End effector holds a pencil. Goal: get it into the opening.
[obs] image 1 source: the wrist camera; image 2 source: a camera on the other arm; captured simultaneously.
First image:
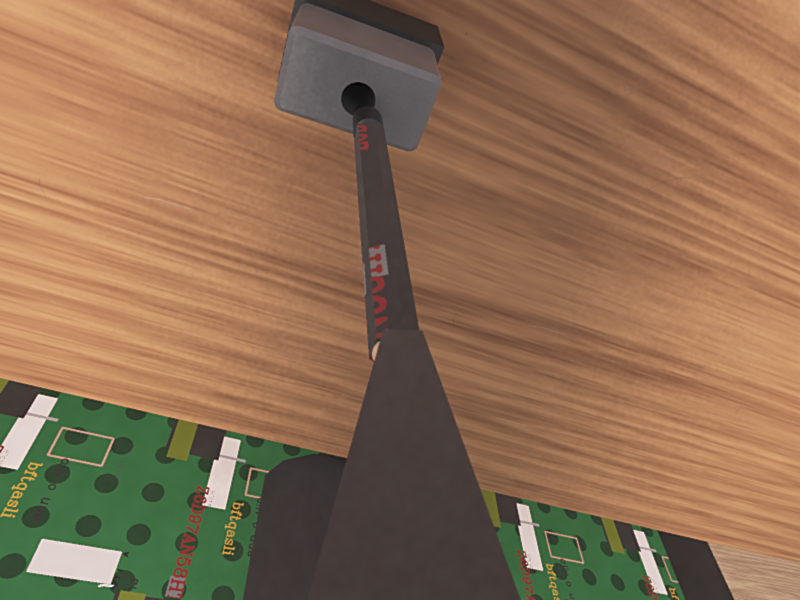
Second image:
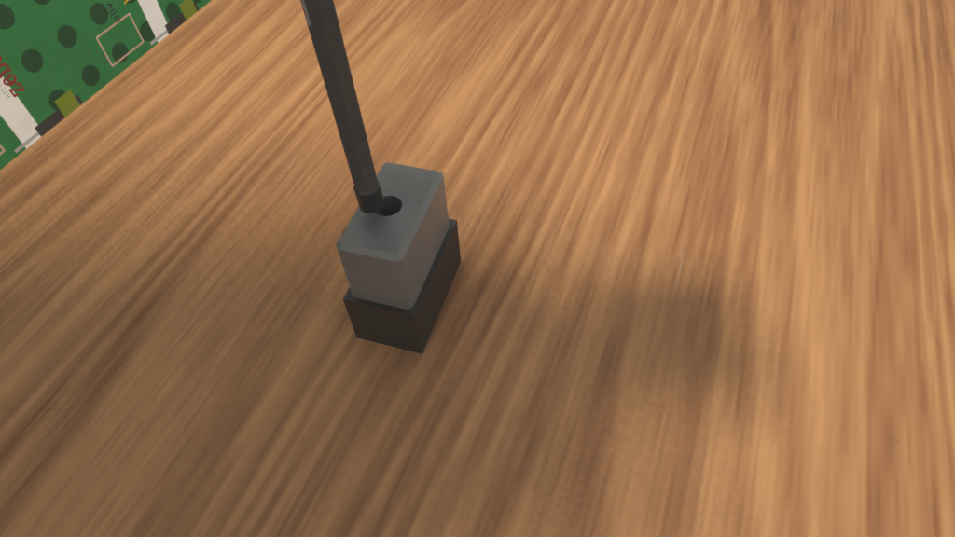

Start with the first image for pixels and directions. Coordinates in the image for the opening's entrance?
x=358, y=99
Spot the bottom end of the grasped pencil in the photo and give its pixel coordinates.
x=367, y=119
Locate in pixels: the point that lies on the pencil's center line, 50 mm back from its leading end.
x=378, y=210
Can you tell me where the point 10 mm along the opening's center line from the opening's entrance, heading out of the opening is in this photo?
x=357, y=113
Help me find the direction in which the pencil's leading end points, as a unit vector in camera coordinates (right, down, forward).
[-0.09, -0.63, 0.77]
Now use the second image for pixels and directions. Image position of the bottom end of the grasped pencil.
x=372, y=205
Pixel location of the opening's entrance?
x=387, y=205
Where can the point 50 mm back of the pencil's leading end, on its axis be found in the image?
x=338, y=81
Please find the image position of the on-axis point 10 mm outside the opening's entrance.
x=383, y=184
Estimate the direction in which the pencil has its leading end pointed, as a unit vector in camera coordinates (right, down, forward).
[0.04, 0.58, 0.81]
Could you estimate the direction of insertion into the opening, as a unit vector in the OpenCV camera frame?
[0.04, 0.63, 0.78]
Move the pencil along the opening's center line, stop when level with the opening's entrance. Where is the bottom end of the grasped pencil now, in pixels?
x=373, y=211
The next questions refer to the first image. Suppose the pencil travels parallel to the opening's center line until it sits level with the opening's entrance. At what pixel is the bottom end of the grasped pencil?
x=367, y=116
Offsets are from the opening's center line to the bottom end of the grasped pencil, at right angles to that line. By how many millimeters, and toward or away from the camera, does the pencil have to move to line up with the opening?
4.5 mm toward the camera.
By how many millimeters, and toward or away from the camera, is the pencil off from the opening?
4.5 mm away from the camera.
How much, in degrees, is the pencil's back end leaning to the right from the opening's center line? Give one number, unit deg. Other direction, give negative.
3
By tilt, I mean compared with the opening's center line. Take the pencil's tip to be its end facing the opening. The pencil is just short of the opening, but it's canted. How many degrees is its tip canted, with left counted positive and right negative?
+3°
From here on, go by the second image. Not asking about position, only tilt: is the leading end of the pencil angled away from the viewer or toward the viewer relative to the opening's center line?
Away
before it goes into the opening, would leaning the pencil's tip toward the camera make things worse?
no
